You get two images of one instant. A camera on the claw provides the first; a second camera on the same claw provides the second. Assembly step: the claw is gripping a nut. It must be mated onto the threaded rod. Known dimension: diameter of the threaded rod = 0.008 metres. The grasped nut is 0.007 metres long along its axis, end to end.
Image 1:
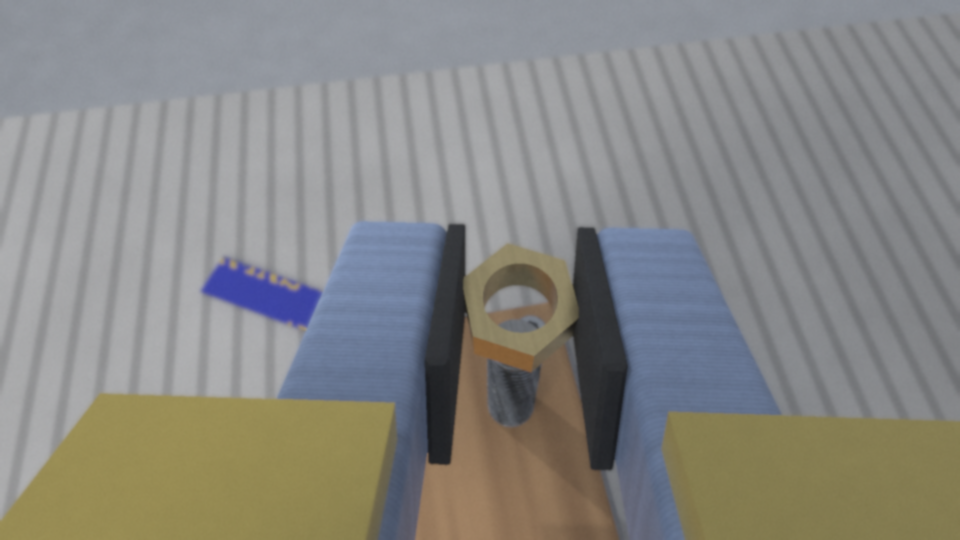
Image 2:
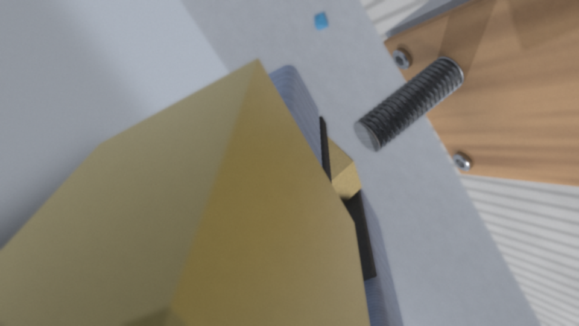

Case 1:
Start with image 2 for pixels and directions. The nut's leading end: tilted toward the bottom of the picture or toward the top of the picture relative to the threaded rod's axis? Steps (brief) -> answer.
Leading end at (336, 160)
10 mm back along its center line: (300, 192)
If it were straight, that would be at (297, 191)
The difference has a component of 2.3 px toward the bottom of the picture
At about 5.11 px/mm, that's 2.3 / 5.11 = 0.5 mm
Its tail end leans asin(0.5 / 10) = 3° that way, so its leading end points toward the top of the picture
Answer: up

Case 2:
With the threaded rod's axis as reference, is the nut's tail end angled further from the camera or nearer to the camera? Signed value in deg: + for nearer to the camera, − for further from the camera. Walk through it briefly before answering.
If it were straight, the nut would be seen about 73° from end-on
It's seen about 68° from end-on
Its tail end leans 73 - 68 = 5° nearer to the camera, so its leading end points further from the camera
Answer: 5
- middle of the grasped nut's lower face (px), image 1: (518, 317)
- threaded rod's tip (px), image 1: (516, 343)
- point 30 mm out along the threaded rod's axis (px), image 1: (526, 220)
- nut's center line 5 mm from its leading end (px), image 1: (519, 303)
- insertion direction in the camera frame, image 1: [0.01, 0.50, 0.86]
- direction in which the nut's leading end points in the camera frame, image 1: [0.01, 0.42, 0.91]
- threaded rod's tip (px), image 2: (365, 137)
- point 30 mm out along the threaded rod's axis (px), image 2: (249, 229)
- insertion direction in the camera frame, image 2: [0.78, -0.59, 0.20]
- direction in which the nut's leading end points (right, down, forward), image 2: [0.74, -0.61, 0.29]
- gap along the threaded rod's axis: 8.0 mm
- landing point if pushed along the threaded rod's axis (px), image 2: (365, 137)
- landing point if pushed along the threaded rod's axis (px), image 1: (516, 343)

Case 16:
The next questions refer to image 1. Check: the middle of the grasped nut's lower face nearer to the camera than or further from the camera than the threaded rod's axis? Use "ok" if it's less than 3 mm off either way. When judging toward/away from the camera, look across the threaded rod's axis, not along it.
ok
